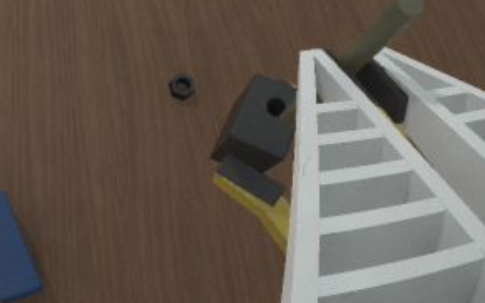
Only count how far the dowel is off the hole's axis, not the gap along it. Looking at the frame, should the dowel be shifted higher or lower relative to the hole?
Higher

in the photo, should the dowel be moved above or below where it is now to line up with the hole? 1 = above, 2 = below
1

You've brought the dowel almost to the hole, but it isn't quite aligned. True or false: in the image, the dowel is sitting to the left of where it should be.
True

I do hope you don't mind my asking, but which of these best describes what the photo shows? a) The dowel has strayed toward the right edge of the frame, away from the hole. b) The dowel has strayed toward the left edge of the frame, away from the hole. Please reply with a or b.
b

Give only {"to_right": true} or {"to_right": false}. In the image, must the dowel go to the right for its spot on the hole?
{"to_right": true}
